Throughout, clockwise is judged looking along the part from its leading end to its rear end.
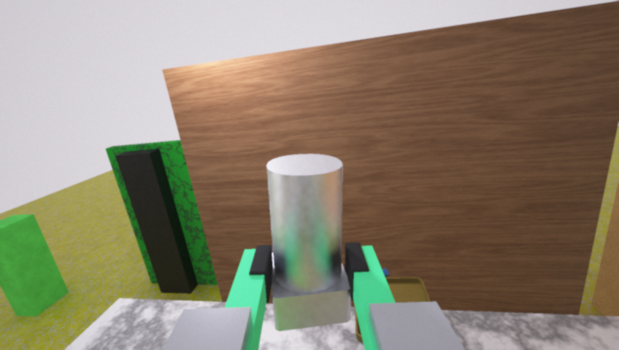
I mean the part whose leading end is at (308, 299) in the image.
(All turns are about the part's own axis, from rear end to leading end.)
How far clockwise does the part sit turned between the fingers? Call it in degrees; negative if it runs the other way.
7.0

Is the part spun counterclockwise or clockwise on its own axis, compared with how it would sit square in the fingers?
clockwise
